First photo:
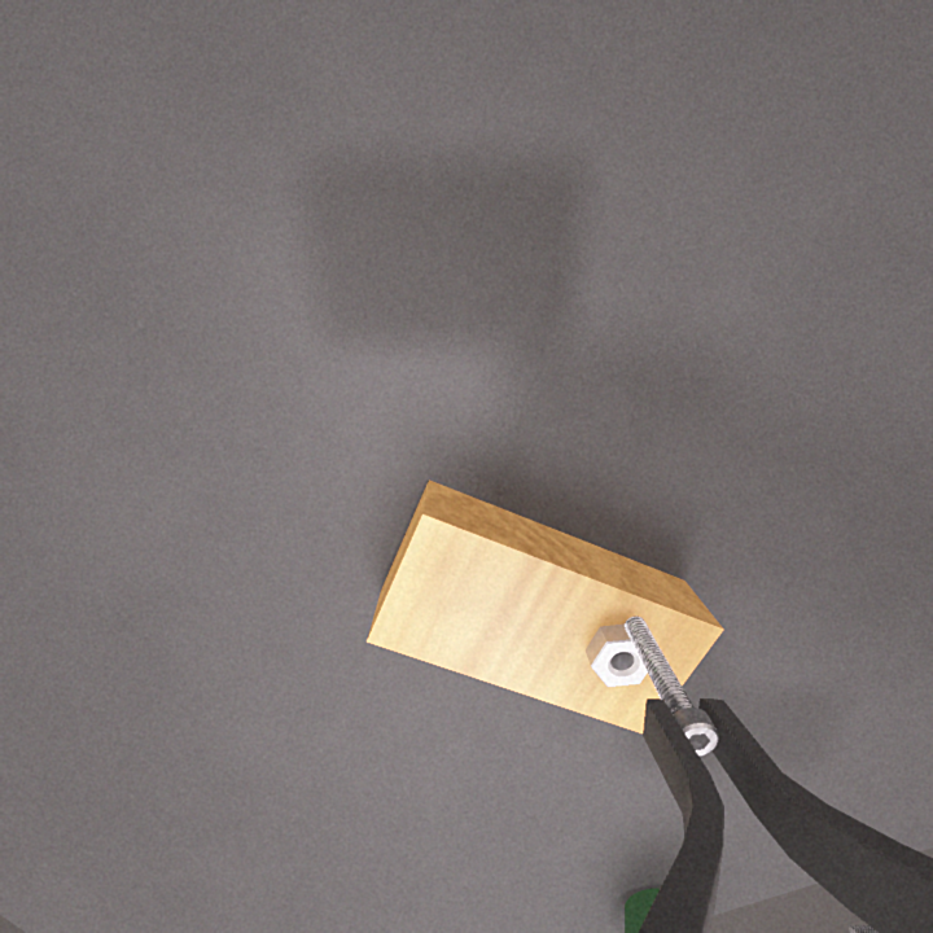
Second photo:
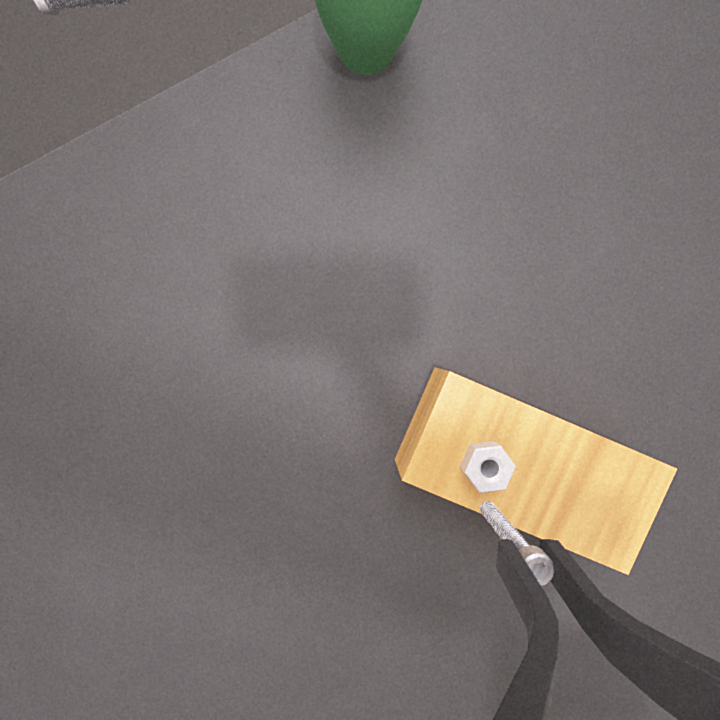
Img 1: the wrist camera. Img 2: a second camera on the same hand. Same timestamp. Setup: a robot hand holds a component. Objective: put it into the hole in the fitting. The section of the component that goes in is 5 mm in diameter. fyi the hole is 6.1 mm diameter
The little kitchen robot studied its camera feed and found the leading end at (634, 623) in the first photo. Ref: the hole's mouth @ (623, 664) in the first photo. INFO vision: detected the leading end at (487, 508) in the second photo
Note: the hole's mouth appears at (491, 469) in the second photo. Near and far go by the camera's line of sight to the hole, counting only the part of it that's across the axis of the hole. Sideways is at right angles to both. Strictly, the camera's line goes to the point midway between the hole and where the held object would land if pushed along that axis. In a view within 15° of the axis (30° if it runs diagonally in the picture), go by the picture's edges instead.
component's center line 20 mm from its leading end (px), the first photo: (669, 689)
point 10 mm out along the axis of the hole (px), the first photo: (638, 696)
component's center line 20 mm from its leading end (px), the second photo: (515, 542)
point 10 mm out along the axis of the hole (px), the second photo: (504, 481)
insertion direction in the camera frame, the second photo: [-0.01, -0.04, 1.00]
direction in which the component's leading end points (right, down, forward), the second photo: [-0.01, -0.04, 1.00]
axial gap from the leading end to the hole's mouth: 0.1 mm
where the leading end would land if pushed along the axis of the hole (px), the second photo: (487, 507)
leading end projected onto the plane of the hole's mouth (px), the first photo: (634, 623)
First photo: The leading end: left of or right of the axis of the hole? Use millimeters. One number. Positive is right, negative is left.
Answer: 6.6
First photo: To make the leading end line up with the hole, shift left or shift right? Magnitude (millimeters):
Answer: 6.6 mm left
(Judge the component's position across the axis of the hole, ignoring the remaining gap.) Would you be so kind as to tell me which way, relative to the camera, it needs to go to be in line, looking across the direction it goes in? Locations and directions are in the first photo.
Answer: Away from the camera
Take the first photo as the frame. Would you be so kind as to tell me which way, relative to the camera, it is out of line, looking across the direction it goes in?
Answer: Toward the camera
